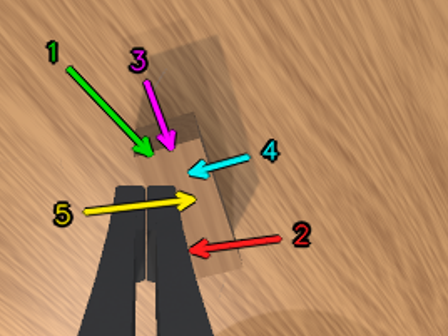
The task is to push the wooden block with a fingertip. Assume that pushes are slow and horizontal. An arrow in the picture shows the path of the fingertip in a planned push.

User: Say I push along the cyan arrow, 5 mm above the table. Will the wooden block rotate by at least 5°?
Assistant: Yes.
